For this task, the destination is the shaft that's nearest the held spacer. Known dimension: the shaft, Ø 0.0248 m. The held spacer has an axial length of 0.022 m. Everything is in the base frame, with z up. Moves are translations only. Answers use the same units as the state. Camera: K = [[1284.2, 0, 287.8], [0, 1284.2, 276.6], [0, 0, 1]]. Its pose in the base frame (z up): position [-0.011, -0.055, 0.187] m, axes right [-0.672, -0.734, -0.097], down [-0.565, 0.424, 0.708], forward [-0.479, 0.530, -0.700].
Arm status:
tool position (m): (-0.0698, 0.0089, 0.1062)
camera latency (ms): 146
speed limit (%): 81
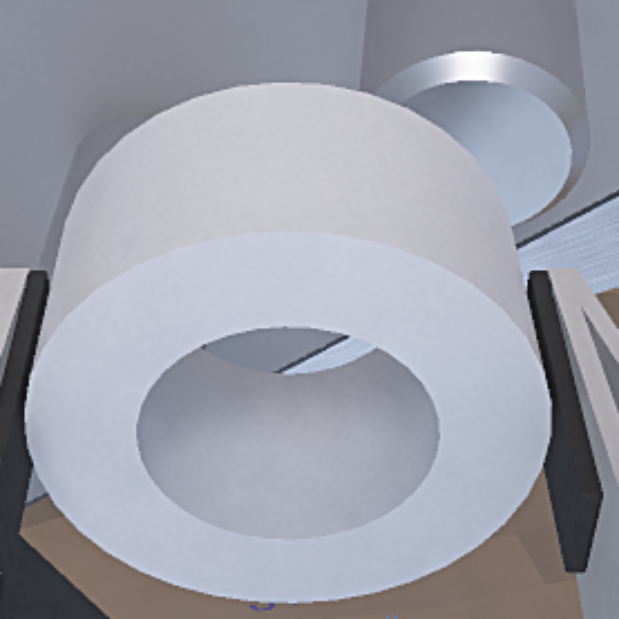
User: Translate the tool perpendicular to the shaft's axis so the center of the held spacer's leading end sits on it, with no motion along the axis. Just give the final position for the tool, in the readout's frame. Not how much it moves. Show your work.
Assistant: Now at (-0.0698, 0.0089, 0.1062)
Move by (-0.0114, -0.0132, 0.0000)
x: -0.0698 - 0.0114 = -0.0812
y: 0.0089 - 0.0132 = -0.0043
z: 0.1062 + 0.0000 = 0.1062
Answer: (-0.0812, -0.0043, 0.1062)
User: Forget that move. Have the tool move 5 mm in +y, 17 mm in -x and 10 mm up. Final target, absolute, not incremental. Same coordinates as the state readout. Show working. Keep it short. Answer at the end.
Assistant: Now at (-0.0698, 0.0089, 0.1062)
Move by (-0.0170, 0.0050, 0.0100)
x: -0.0698 - 0.0170 = -0.0868
y: 0.0089 + 0.0050 = 0.0139
z: 0.1062 + 0.0100 = 0.1162
Answer: (-0.0868, 0.0139, 0.1162)
